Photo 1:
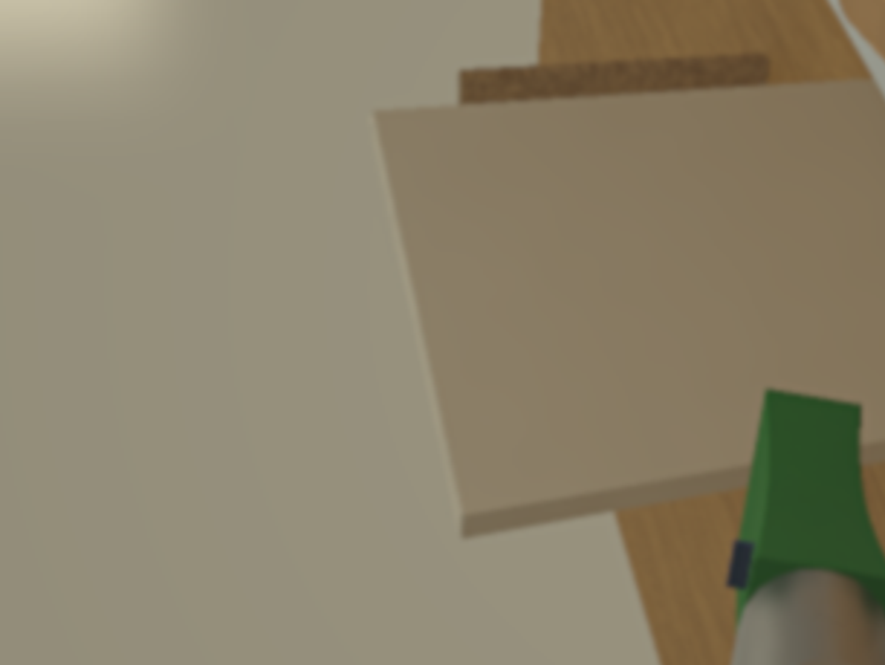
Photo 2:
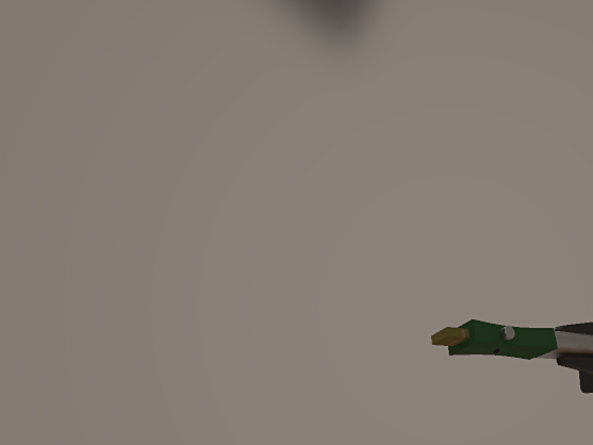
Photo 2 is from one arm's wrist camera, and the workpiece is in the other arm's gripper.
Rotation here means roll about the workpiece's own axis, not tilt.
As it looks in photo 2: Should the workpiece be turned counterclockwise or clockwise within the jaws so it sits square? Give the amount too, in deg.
Clockwise, 10°
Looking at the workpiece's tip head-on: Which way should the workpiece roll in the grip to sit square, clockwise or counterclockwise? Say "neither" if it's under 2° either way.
Clockwise
